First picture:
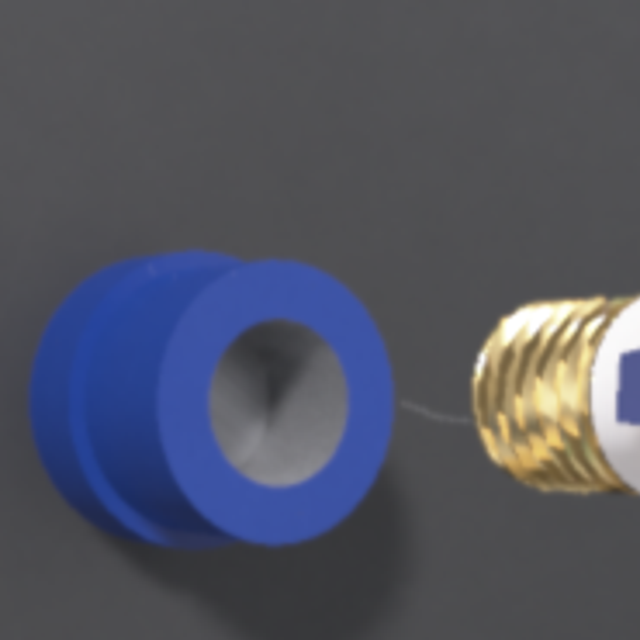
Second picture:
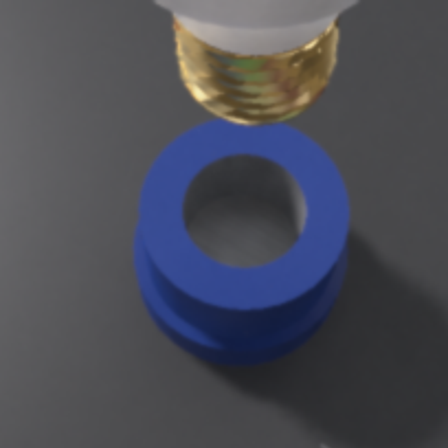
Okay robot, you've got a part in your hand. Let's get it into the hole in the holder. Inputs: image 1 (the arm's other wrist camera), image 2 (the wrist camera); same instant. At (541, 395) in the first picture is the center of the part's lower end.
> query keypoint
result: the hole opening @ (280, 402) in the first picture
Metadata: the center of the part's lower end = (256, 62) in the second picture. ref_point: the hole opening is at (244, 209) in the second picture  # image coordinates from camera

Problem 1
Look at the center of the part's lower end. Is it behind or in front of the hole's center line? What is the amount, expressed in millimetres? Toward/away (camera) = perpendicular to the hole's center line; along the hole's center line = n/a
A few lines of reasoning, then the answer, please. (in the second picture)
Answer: The second picture: leading end at (256, 62), hole at (244, 209)
The first picture: leading end at (541, 395), hole at (280, 402)
Let g be the gap along the axis, d the offset away from the second picture's camera, and s the offset to the right in the second picture
s ≈ -0.1 mm
In the second picture it looks 16.6 mm out along the axis: 0.35 g + 0.94 d = 16.6
In the first picture it looks 23.5 mm out along the axis: 0.53 g + 0.11 d + 0.84 s = 23.5
Solving: g = 44.3 mm, d = 1.2 mm
So: Behind, 1.2 mm

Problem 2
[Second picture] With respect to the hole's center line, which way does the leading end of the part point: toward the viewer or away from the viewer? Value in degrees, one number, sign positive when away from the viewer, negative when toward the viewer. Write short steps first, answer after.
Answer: If it were straight, the part would be seen about 28° from end-on
It's seen about 29° from end-on
Its tail end leans 29 - 28 = 1° away from the viewer, so its leading end points toward the viewer
So: -1

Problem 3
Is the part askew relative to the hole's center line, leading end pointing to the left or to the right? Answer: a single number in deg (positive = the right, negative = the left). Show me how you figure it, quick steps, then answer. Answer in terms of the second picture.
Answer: Leading end at (256, 62)
10 mm back along its center line: (256, 17)
If it were straight, that would be at (260, 17)
The difference has a component of 4.3 px to the left
At about 9.94 px/mm, that's 4.3 / 9.94 = 0.4 mm
Its tail end leans asin(0.4 / 10) = 2° that way, so its leading end points to the right
So: +2

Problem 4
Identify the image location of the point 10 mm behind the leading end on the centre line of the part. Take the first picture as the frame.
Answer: (614, 396)

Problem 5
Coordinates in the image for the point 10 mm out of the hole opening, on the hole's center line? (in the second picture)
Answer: (246, 184)

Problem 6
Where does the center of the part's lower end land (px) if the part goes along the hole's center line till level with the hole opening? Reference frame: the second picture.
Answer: (243, 202)

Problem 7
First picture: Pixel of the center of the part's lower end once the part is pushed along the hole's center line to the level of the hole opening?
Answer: (280, 392)
